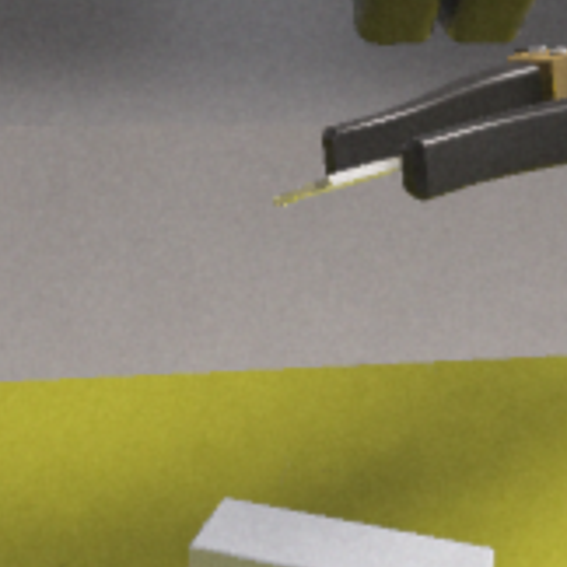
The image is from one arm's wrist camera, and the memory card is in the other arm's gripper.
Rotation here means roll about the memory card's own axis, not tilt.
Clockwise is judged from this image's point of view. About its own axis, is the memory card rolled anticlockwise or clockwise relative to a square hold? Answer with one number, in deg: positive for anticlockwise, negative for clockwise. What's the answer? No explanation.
20

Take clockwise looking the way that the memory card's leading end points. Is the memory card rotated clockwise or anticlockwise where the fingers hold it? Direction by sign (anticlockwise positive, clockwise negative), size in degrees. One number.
-20

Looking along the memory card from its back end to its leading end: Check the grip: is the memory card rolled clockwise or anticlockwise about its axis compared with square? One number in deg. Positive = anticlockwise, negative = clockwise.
-20

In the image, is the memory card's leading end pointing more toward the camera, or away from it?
toward
